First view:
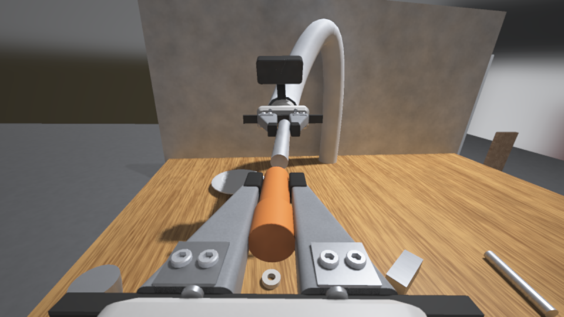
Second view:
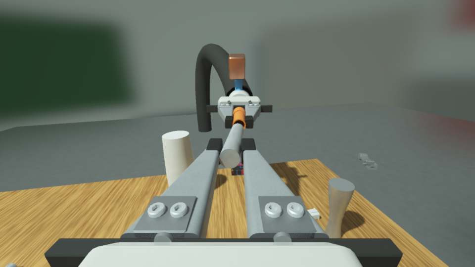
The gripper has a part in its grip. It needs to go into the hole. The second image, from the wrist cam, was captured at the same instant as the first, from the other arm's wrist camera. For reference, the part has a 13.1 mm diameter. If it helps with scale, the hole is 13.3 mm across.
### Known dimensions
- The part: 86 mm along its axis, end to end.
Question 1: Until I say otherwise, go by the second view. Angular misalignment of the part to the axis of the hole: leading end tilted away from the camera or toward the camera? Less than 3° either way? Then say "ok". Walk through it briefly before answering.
If it were straight, the part would be seen about 19° from end-on
It's seen about 13° from end-on
Its tail end leans 19 - 13 = 6° toward the camera, so its leading end points away from the camera
=> Away
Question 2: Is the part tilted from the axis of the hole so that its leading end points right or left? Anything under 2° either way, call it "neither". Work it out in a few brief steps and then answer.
Leading end at (237, 129)
50 mm back along its center line: (234, 142)
If it were straight, that would be at (237, 149)
The difference has a component of 3.1 px left
At about 1.23 px/mm, that's 3.1 / 1.23 = 2.5 mm
Its tail end leans asin(2.5 / 50) = 3° that way, so its leading end points right
=> Right
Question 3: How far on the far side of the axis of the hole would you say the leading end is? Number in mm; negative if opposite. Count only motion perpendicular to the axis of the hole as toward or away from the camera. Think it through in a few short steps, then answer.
The second view: leading end at (237, 129), hole at (239, 125)
The first view: leading end at (279, 162), hole at (276, 177)
Let g be the gap along the axis, d the offset away from the second view's camera, and s the offset to the right in the second view
s ≈ -1.5 mm
In the second view it looks 4.2 mm out along the axis: 0.31 g + 0.95 d + 0.01 s = 4.2
In the first view it looks 11.5 mm out along the axis: 0.42 g - 0.9 d - 0.09 s = 11.5
Solving: g = 21.5 mm, d = -2.6 mm
=> -2.6
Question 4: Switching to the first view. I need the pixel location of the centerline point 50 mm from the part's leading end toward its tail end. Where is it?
(282, 137)
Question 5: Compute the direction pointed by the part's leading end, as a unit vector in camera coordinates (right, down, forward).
[-0.05, 0.45, -0.89]
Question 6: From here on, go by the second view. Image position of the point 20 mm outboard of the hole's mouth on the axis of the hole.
(239, 131)
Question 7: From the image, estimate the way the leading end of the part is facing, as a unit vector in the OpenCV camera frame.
[0.06, -0.23, 0.97]
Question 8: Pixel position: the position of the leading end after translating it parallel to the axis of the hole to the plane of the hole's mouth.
(237, 123)
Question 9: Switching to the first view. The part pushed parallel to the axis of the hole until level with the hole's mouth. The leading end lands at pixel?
(278, 174)
